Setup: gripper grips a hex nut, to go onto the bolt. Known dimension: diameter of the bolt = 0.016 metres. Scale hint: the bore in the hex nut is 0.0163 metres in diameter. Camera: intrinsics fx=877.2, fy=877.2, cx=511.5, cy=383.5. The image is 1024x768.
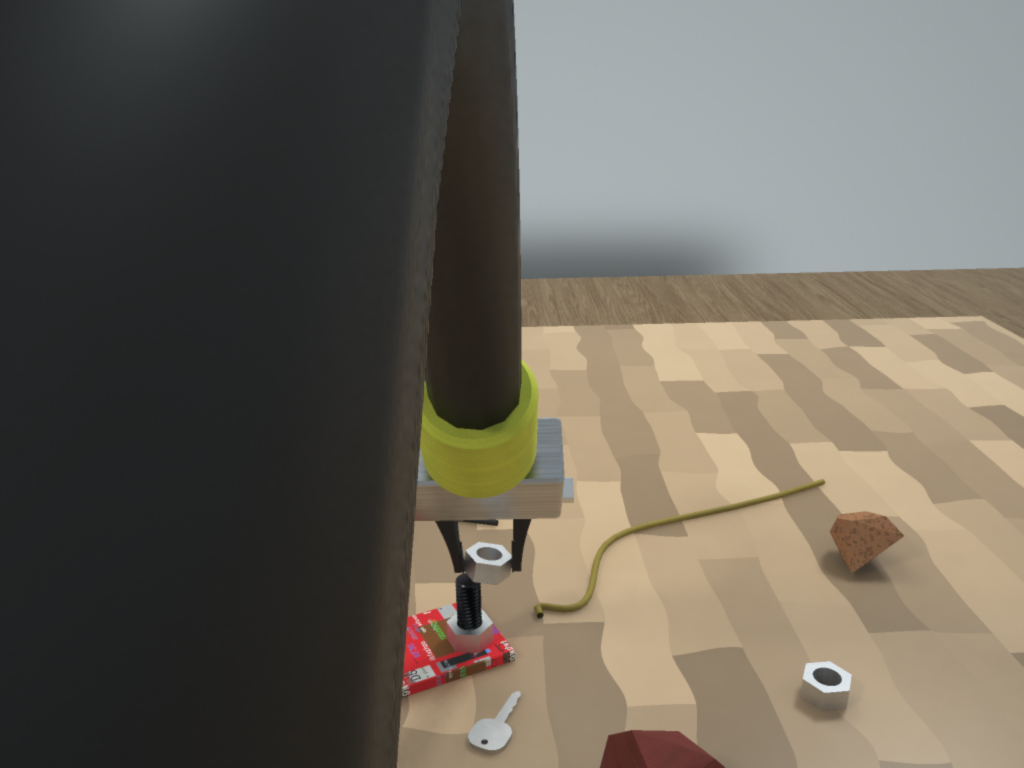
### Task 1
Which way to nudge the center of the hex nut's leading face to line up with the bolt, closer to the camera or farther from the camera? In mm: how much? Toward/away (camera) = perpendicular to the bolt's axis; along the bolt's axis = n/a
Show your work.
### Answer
Leading end at [486, 572], bolt at [467, 579]
Gap along the axis ≈ 2.5 mm
Pushed straight on, it lands at [486, 576]
Its miss has a component of 2.2 px farther from the camera
Scale that way ≈ 0.91 px/mm
Offset = 2.2 / 0.91 = 2.4 mm
Answer: Closer, 2.4 mm

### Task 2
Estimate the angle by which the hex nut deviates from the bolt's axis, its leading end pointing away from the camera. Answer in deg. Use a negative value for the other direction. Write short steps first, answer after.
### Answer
Leading end at [486, 572]
10 mm back along its center line: [488, 558]
If it were straight, that would be at [485, 559]
The difference has a component of 0.3 px farther from the camera
At about 0.88 px/mm, that's 0.3 / 0.88 = 0.3 mm
Its top leans asin(0.3 / 10) = 2° that way, so its leading end points closer to the camera
Answer: -2

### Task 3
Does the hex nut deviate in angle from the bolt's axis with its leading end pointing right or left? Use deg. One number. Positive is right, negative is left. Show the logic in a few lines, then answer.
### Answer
Leading end at [486, 572]
10 mm back along its center line: [488, 558]
If it were straight, that would be at [485, 559]
The difference has a component of 2.6 px right
At about 1.62 px/mm, that's 2.6 / 1.62 = 1.6 mm
Its top leans asin(1.6 / 10) = 9° that way, so its leading end points left
Answer: -9

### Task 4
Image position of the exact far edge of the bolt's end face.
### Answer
[467, 572]

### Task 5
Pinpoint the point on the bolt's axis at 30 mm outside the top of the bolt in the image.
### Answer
[466, 537]

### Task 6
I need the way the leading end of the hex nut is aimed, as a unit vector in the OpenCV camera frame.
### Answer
[-0.15, 0.94, 0.31]

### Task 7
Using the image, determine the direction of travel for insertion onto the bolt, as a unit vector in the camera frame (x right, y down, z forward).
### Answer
[0.02, 0.93, 0.36]
